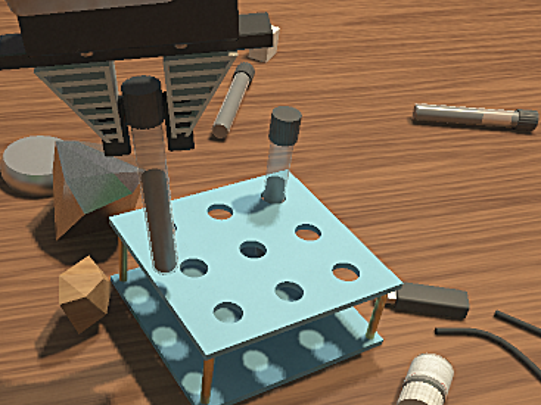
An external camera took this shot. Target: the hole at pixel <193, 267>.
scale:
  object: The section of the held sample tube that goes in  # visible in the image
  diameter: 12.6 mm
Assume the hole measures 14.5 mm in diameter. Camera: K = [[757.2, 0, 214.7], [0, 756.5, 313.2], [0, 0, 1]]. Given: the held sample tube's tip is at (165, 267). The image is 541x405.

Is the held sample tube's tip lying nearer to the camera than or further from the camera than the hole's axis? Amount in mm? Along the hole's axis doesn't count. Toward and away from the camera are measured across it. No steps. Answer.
14.8 mm nearer
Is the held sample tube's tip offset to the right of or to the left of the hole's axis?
Left
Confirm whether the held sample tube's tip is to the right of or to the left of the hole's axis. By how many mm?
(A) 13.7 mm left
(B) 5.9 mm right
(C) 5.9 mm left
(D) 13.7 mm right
A
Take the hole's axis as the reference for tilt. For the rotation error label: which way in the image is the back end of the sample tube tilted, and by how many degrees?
Left, 8°
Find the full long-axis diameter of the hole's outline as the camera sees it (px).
29
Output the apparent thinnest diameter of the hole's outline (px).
19
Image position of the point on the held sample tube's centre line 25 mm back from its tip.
(160, 226)
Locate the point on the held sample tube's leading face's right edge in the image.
(177, 266)
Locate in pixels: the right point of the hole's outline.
(208, 268)
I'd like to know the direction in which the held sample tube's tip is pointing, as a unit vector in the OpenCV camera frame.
[0.06, 0.70, 0.71]
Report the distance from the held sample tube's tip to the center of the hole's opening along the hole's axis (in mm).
12.5
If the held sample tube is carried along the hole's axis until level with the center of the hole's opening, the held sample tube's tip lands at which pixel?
(165, 286)
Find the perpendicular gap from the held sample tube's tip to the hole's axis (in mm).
20.2
